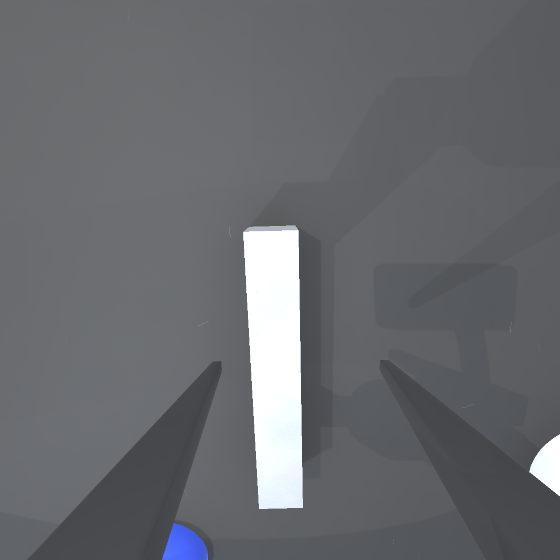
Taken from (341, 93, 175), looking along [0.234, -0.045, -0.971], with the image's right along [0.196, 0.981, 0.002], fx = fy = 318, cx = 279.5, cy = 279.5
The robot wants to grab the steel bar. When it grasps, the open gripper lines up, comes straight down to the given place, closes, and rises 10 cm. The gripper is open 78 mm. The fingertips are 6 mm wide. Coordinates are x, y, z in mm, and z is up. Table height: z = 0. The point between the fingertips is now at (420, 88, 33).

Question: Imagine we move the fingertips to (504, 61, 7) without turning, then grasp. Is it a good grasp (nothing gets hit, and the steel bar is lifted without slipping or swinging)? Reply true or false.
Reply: false

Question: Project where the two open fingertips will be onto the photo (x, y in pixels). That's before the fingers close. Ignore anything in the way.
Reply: (219, 470) and (341, 469)
